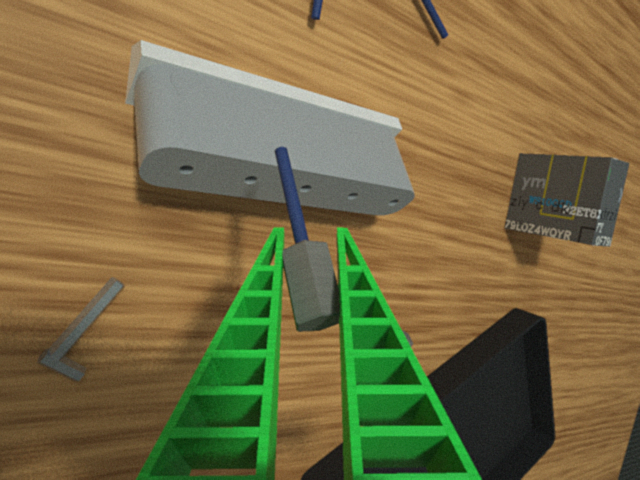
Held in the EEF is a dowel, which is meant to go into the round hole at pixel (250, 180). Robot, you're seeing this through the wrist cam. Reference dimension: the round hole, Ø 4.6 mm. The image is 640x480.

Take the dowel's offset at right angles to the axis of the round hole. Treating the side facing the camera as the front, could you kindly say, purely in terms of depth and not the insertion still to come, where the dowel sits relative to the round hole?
In front of it
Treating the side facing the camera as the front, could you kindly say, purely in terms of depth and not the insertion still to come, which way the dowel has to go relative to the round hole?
Toward the back
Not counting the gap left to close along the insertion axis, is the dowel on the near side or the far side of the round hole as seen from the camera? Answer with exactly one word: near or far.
near
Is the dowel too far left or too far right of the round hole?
right
